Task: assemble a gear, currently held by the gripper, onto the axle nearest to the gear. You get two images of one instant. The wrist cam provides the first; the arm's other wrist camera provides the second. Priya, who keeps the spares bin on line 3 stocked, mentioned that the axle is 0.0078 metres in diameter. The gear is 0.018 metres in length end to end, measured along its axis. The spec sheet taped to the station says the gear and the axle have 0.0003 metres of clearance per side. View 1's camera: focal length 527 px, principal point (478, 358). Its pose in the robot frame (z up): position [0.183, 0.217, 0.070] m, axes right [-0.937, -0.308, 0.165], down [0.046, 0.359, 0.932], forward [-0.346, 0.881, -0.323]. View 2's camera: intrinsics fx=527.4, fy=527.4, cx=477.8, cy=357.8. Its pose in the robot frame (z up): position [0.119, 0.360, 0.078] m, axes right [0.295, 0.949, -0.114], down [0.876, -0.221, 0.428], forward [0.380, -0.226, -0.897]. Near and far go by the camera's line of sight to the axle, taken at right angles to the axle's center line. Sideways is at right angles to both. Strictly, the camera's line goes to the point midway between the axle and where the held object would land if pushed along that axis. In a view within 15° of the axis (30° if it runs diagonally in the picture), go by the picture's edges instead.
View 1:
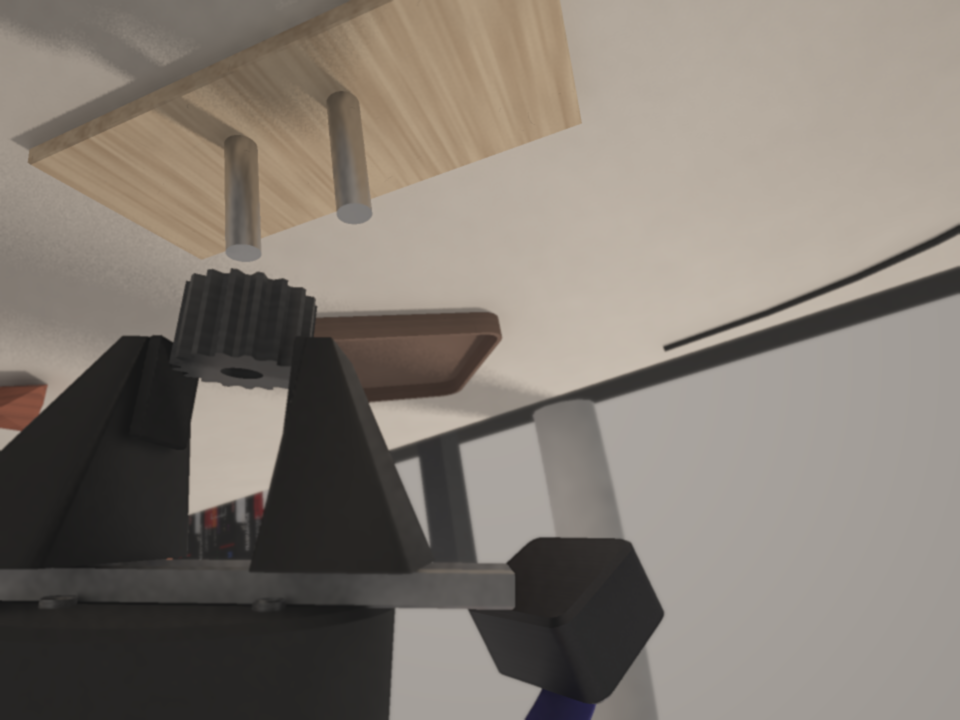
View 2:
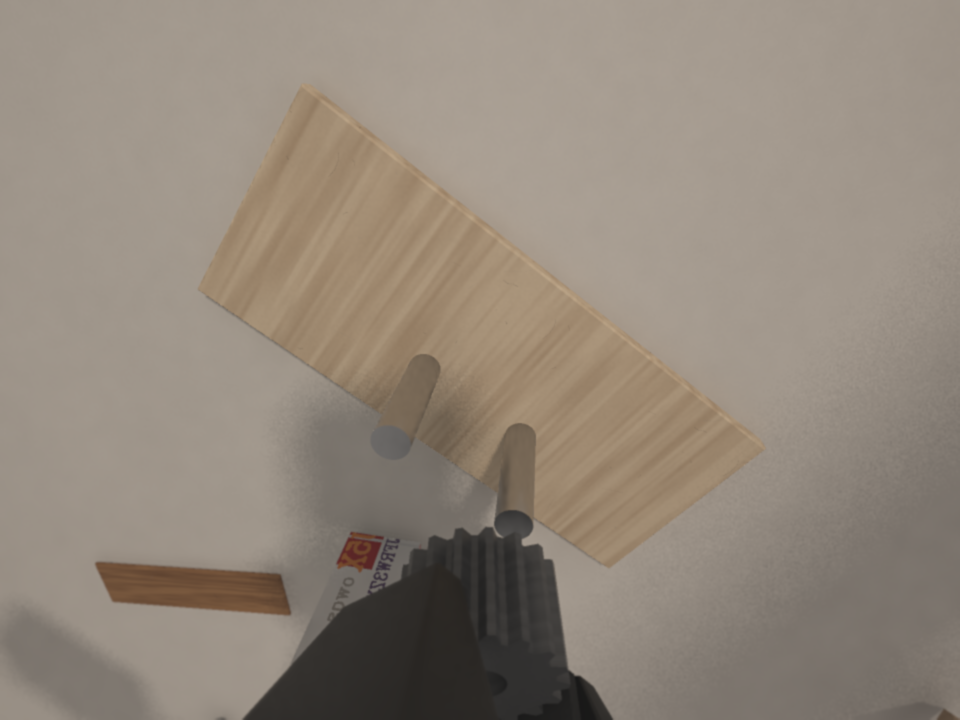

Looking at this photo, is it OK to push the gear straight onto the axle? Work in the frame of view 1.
No. Swing the gear's back end 9° to the right and 4° toward the viewer, pivoting on its leading end. Shift the gear 1.9 mm to the left and 5.0 mm away from the viewer. Then slide it straight on.
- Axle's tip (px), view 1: (243, 253)
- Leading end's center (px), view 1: (254, 297)
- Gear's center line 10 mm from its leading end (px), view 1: (247, 339)
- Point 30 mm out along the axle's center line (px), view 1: (246, 372)
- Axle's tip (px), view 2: (513, 525)
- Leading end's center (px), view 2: (478, 577)
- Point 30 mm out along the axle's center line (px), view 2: (502, 669)
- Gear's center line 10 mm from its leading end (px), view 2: (478, 633)
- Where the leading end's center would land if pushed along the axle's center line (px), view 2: (486, 520)
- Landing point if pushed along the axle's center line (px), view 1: (252, 242)
